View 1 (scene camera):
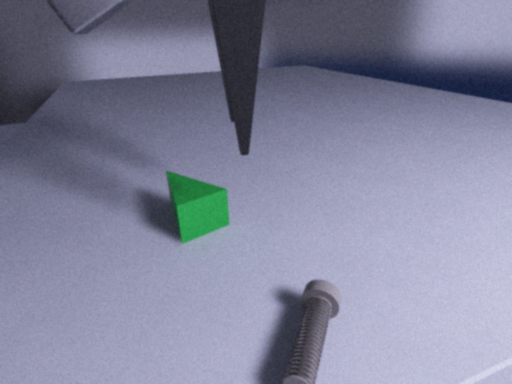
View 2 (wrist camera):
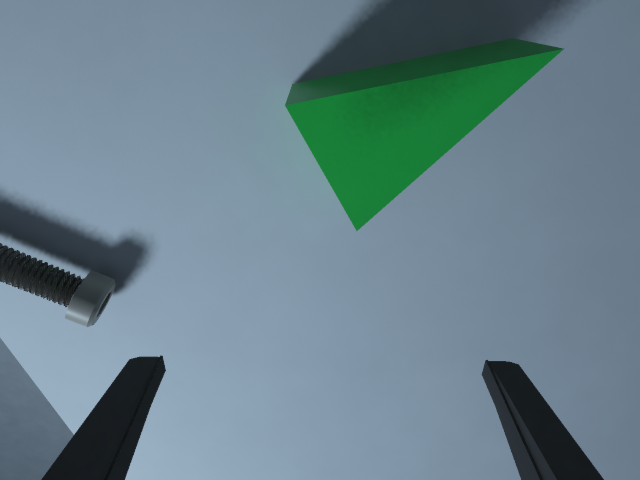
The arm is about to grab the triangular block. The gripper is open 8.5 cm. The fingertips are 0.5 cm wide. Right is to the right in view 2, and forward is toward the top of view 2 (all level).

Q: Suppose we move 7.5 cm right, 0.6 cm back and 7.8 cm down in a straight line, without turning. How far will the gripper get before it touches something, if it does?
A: All the way
